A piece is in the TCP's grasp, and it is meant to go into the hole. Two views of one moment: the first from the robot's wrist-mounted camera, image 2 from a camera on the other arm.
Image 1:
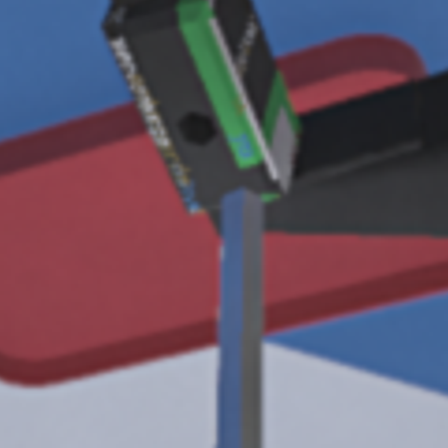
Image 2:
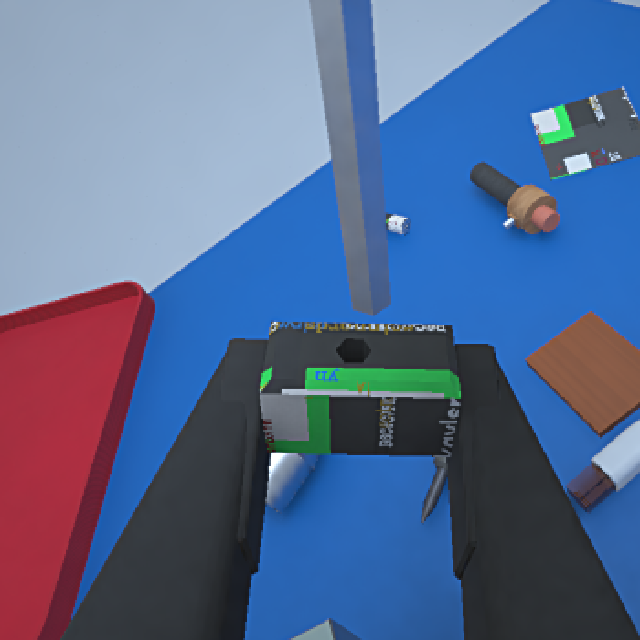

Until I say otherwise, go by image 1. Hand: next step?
Swing the piece's back end 9° to the left, pivoting on its tip. Turn it 23° anticlockwise, as seen from its back end. Shift the piece 7 mm to the left and 7 mm further from the camera. Then push it straight in.
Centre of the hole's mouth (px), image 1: (197, 129)
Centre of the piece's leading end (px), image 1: (242, 204)
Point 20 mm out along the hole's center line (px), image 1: (163, 232)
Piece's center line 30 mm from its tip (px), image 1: (239, 415)
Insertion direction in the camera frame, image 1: [0.15, -0.73, 0.67]
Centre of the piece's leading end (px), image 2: (370, 299)
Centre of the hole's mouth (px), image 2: (353, 350)
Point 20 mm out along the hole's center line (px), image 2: (355, 242)
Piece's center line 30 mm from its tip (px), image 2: (345, 58)
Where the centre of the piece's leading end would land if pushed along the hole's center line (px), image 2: (367, 411)
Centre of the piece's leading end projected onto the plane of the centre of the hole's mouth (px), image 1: (271, 97)
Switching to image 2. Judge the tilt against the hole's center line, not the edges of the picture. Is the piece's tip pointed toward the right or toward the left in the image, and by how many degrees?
Toward the right, 5°
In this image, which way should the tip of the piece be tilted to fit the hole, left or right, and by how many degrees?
Left, 5 degrees
